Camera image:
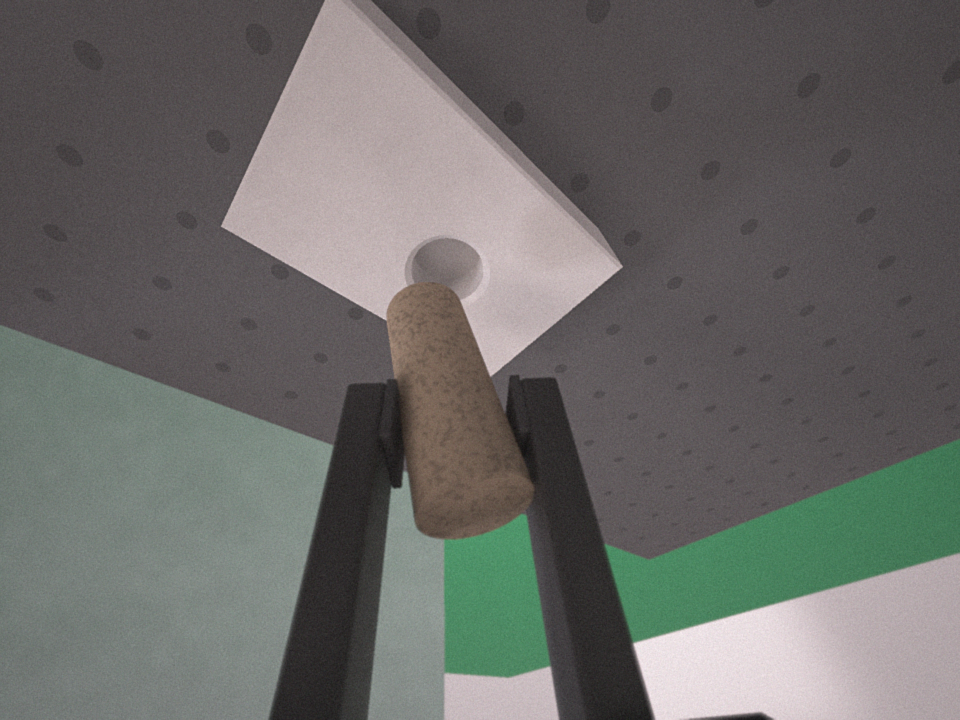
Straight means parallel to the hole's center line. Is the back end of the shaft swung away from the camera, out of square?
No
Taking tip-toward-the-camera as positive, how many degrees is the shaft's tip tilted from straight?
-2 degrees
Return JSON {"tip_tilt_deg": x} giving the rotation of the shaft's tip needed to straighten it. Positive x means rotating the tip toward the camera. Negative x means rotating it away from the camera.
{"tip_tilt_deg": 2}
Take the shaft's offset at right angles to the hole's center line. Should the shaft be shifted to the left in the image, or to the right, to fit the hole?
It should be shifted to the right.
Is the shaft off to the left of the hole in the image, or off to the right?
It's off to the left.
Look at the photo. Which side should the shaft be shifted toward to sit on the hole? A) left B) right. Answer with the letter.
B
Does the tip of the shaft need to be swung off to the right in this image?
Yes.
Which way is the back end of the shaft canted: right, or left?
It's canted right.
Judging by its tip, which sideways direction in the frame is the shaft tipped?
Left
